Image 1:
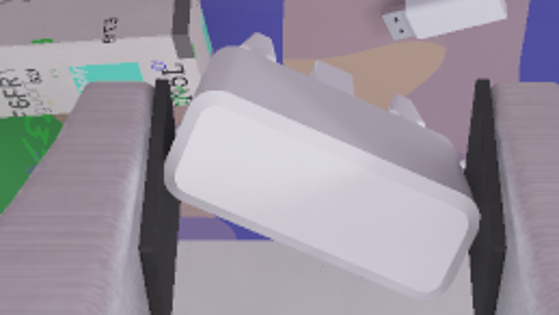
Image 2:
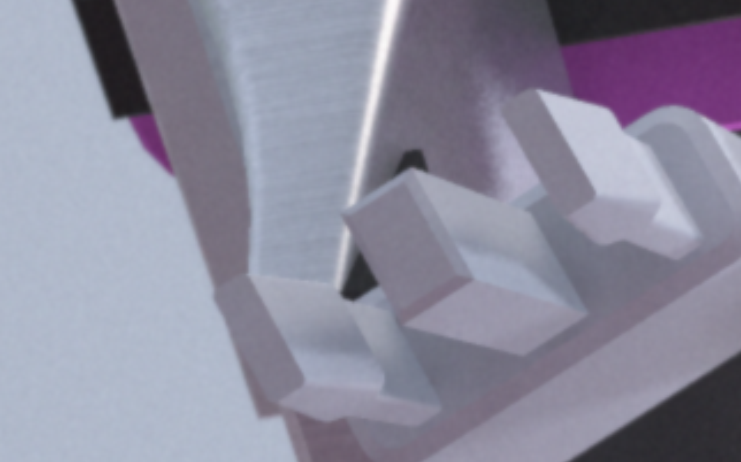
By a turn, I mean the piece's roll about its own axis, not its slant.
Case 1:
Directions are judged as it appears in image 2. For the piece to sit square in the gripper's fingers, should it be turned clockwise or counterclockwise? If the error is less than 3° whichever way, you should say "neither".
clockwise
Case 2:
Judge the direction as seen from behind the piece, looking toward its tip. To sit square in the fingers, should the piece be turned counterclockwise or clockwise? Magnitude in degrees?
24° counterclockwise
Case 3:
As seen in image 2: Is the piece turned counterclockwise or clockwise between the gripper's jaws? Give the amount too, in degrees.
24° counterclockwise
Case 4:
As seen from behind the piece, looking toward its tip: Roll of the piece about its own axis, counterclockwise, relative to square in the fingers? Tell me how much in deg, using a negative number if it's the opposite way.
-24
